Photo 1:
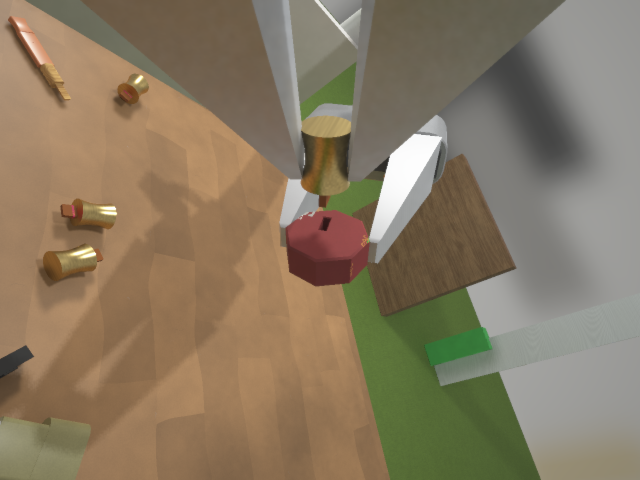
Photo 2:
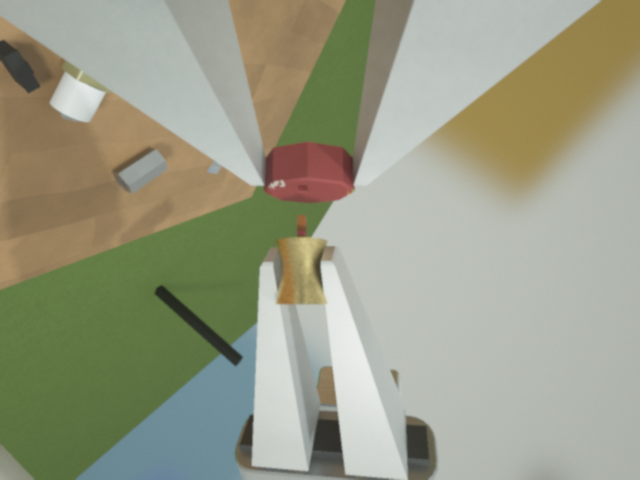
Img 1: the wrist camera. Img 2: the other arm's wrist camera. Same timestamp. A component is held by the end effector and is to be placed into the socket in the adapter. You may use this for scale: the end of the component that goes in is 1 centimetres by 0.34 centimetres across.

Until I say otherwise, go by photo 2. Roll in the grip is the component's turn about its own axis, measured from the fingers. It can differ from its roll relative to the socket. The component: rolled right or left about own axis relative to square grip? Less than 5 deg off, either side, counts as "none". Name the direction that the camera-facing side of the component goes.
Right
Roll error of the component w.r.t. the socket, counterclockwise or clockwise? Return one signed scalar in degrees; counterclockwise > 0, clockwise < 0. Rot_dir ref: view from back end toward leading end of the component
0
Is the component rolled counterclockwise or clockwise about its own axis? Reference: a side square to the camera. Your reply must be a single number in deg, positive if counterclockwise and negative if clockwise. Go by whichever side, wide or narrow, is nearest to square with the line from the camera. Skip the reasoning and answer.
3
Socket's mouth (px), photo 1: (324, 223)
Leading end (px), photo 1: (324, 201)
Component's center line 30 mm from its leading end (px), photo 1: (326, 142)
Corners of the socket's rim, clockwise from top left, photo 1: (323, 216), (330, 218), (326, 230), (318, 229)
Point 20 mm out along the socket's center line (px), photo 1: (325, 188)
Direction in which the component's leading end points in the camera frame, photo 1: [-0.01, 0.78, 0.62]
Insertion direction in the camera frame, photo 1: [-0.01, 0.78, 0.62]
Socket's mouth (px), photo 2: (302, 188)
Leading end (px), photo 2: (301, 217)
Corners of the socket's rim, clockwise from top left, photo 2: (297, 185), (306, 185), (307, 192), (298, 192)
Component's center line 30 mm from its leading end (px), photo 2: (301, 287)
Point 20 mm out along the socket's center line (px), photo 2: (302, 234)
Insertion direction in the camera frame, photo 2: [0.00, -0.99, 0.14]
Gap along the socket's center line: 12.6 mm
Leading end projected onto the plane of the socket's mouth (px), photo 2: (302, 188)
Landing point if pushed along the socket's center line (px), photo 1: (324, 223)
